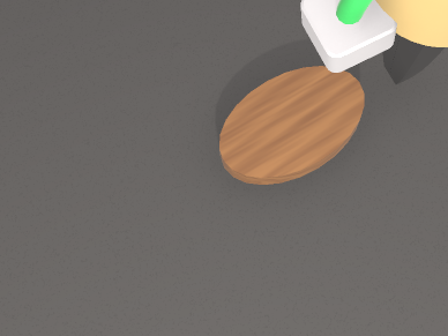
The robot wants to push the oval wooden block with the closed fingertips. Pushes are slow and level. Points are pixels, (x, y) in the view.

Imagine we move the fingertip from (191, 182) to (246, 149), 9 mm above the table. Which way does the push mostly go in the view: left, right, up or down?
right

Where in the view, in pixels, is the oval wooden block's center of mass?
(292, 124)

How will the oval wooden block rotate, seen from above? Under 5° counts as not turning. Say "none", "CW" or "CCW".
none
